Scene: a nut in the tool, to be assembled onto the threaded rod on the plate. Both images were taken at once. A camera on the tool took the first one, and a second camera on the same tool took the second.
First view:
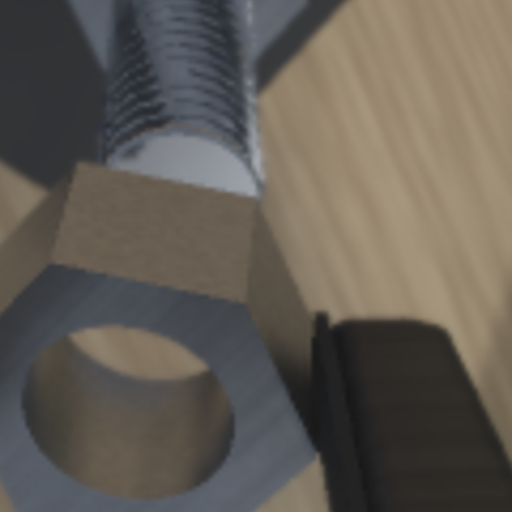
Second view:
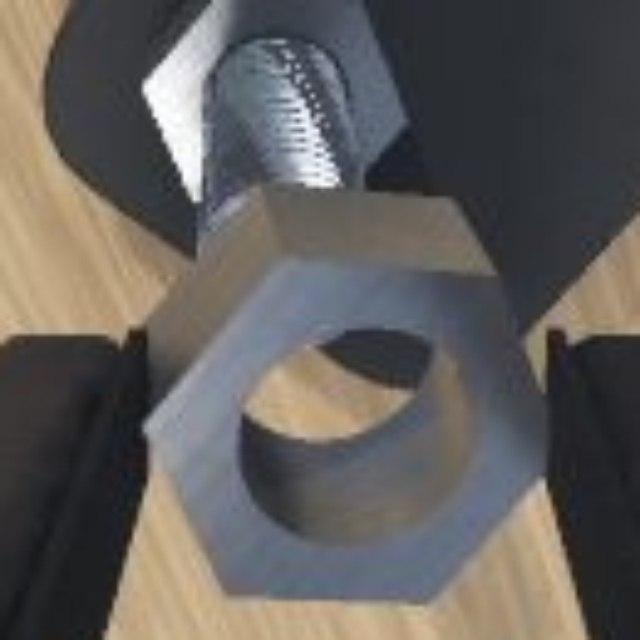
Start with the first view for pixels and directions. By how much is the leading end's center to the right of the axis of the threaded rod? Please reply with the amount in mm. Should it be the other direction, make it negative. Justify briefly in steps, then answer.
Leading end at [147, 300], threaded rod at [179, 202]
Gap along the axis ≈ 10.0 mm
Pushed straight on, it lands at [150, 205]
Its miss has a component of 28.7 px to the left
Scale that way ≈ 14.46 px/mm
Offset = 28.7 / 14.46 = 2.0 mm
Answer: -2.0
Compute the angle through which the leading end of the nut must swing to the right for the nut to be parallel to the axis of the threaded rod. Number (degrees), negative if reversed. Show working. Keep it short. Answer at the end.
Leading end at [147, 300]
10 mm back along its center line: [127, 412]
If it were straight, that would be at [144, 413]
The difference has a component of 17.3 px to the left
At about 17.2 px/mm, that's 17.3 / 17.2 = 1.0 mm
Its rear end leans asin(1.0 / 10) = 6° that way, so its leading end points to the right
Answer: -6
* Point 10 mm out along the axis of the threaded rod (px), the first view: [179, 296]
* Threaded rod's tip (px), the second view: [288, 271]
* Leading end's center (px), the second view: [328, 343]
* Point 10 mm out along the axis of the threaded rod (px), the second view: [293, 349]
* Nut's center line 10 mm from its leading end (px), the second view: [358, 436]
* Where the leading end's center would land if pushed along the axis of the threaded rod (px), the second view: [319, 266]
